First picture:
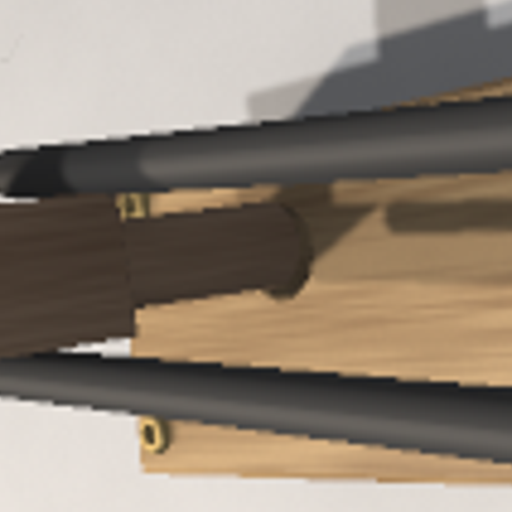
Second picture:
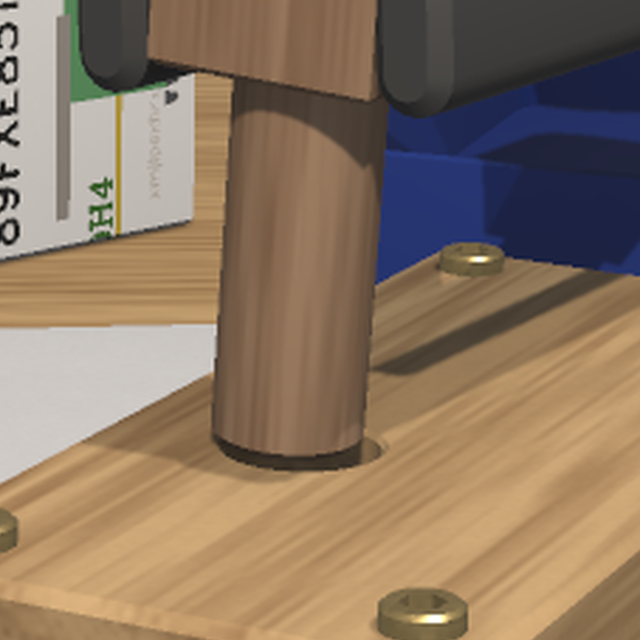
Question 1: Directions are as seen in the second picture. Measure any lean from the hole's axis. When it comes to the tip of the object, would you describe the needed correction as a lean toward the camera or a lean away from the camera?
Toward
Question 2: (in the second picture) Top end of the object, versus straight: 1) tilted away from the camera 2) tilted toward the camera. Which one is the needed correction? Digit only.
1
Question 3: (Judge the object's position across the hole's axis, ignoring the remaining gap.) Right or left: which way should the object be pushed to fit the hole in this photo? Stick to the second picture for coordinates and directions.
It should be pushed to the right.
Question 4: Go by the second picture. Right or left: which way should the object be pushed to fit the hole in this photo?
It should be pushed to the right.
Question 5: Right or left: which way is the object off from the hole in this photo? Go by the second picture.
It's off to the left.
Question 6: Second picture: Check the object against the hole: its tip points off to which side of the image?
Left
